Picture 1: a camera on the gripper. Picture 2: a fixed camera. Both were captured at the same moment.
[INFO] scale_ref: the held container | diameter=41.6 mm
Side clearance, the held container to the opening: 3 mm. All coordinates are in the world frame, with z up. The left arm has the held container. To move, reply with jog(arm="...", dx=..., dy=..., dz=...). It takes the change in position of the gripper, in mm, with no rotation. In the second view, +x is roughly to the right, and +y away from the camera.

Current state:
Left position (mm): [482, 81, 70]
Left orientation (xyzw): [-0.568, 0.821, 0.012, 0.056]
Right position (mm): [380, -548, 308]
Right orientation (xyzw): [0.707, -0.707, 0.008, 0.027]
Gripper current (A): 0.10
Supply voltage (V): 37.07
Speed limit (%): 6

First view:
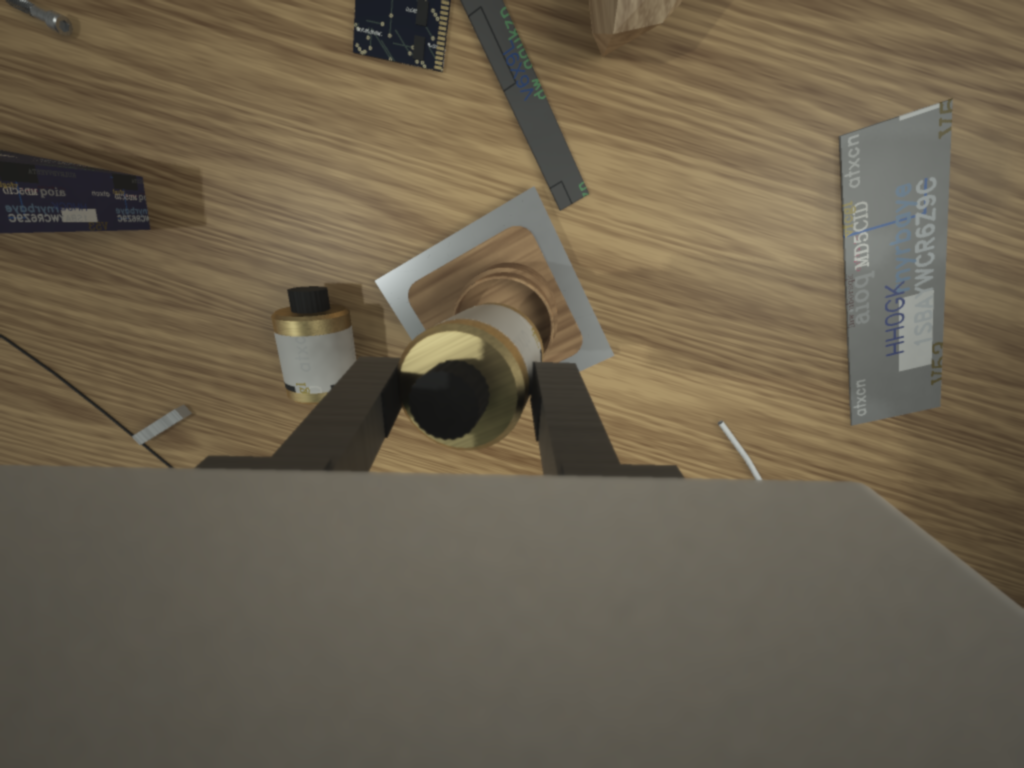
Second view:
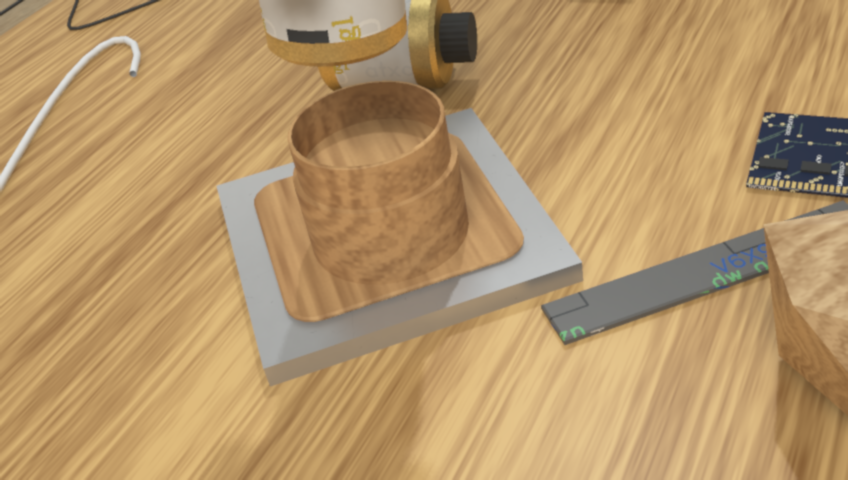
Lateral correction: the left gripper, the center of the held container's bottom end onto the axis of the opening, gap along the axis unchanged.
jog(arm="left", dx=2, dy=-1, dz=0)
